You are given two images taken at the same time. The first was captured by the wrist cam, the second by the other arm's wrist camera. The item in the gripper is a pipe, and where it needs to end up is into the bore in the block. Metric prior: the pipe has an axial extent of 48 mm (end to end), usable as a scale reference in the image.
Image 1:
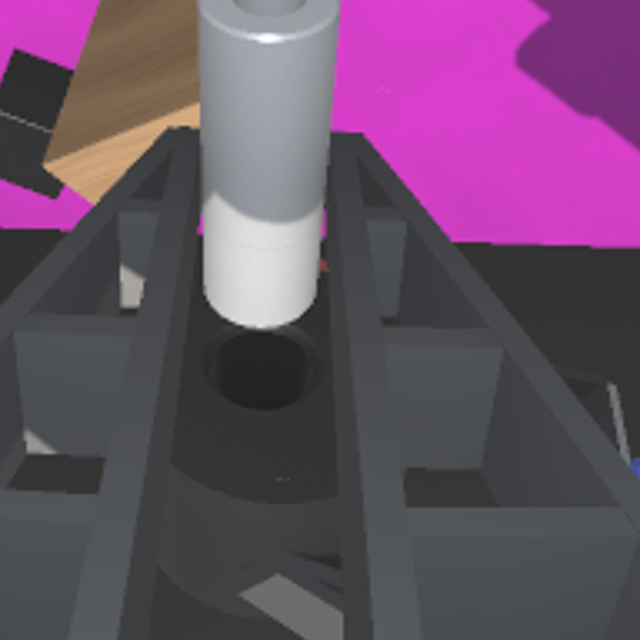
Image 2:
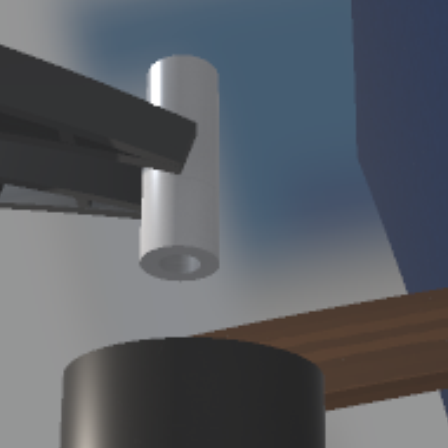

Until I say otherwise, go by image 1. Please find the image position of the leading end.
[260, 283]
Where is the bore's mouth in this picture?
[262, 363]
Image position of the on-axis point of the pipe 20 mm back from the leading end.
[263, 179]
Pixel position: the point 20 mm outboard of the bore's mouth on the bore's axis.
[269, 281]
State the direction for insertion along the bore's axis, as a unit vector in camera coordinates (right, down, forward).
[-0.01, 0.67, 0.74]
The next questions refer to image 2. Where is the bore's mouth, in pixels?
[204, 386]
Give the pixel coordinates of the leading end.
[179, 264]
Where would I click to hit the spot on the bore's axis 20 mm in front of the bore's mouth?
[204, 285]
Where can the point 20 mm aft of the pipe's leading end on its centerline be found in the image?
[181, 178]
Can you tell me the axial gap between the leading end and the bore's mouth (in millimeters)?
25
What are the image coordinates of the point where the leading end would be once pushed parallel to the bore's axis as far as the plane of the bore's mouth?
[177, 387]
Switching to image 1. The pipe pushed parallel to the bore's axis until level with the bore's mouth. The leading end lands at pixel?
[252, 388]
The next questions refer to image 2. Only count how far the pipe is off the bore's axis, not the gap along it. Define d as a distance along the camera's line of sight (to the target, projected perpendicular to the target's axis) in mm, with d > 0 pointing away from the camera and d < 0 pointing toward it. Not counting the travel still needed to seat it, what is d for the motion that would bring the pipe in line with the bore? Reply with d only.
-1
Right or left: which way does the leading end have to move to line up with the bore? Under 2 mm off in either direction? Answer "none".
Right
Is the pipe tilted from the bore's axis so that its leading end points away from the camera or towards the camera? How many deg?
1 degree towards
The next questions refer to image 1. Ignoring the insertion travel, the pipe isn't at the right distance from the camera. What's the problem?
It's too close to the camera.
